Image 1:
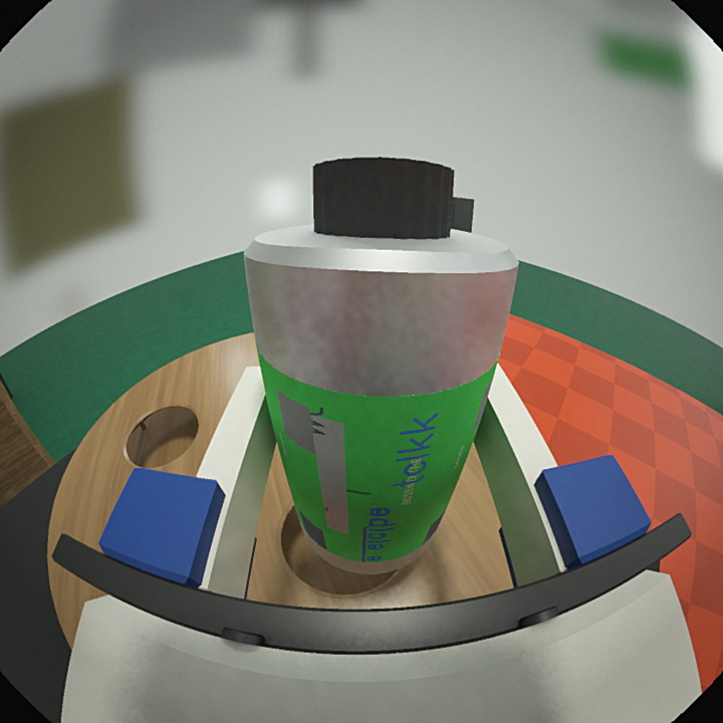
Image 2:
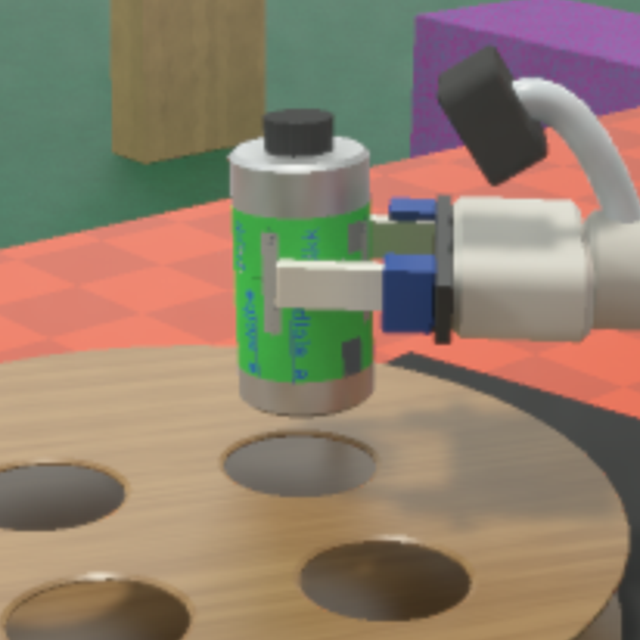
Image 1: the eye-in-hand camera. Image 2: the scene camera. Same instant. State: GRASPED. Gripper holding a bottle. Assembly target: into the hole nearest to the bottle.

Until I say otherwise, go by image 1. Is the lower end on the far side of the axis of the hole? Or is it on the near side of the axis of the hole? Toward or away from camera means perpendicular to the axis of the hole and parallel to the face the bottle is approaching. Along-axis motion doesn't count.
Near side

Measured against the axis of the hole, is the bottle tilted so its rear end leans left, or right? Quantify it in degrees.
1.2° right

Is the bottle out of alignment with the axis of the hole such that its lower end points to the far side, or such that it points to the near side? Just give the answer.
Near side
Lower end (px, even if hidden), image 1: [369, 513]
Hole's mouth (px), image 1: [344, 533]
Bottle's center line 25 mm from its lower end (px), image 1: [371, 473]
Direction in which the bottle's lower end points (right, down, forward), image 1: [-0.01, 0.86, 0.51]
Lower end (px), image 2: [307, 394]
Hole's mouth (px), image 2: [300, 462]
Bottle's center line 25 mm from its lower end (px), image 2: [305, 329]
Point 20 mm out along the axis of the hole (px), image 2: [301, 411]
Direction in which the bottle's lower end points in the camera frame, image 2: [0.01, 0.95, 0.30]
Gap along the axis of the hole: 22.4 mm
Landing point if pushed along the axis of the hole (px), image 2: [306, 450]
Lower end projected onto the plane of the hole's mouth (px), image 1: [368, 536]
